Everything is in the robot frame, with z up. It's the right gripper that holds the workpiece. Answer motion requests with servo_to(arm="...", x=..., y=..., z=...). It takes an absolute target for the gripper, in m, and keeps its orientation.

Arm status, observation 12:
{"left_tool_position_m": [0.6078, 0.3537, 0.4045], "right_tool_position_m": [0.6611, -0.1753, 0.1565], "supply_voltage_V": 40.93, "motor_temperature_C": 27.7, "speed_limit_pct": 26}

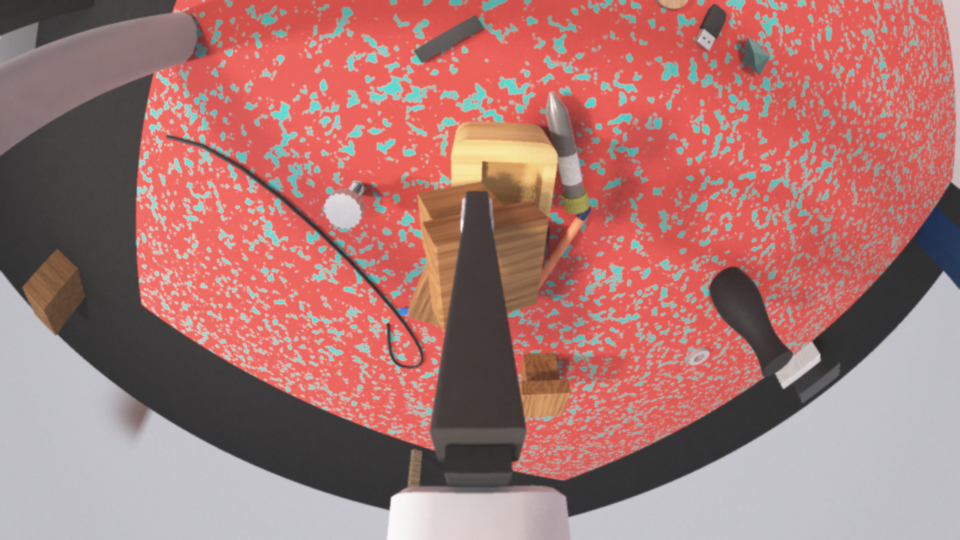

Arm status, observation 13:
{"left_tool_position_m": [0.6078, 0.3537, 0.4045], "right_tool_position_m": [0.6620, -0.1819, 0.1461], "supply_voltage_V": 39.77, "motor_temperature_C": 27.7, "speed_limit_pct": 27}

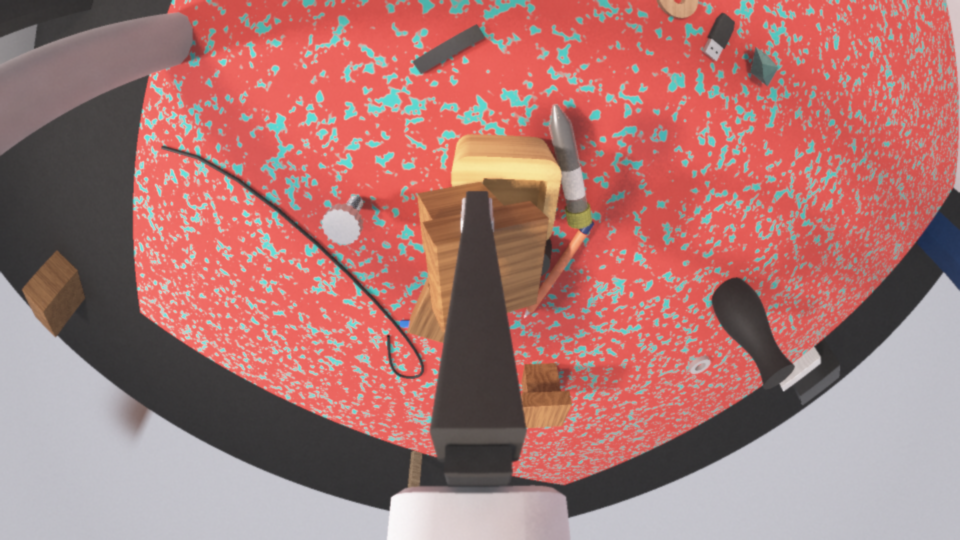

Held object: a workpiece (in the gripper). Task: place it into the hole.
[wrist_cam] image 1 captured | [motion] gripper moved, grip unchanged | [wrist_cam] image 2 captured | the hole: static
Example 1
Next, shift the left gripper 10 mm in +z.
servo_to(arm="left", x=0.6078, y=0.3537, z=0.4145)
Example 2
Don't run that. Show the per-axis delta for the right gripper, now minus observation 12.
[0.0009, -0.0066, -0.0104]
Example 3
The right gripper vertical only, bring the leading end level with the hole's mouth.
servo_to(arm="right", x=0.6620, y=-0.1819, z=0.1355)
